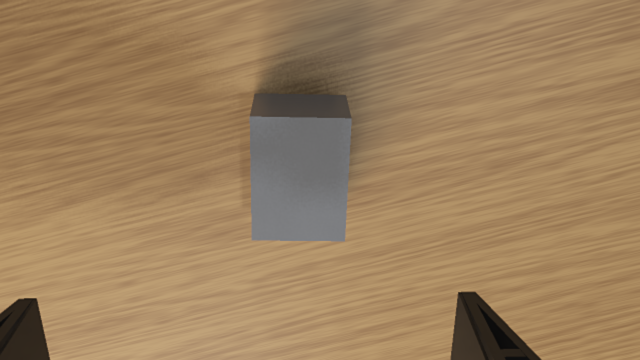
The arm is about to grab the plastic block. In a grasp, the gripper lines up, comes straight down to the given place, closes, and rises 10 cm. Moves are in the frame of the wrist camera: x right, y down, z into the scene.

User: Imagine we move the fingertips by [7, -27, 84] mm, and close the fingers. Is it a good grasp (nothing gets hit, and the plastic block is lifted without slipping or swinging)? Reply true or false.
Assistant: false
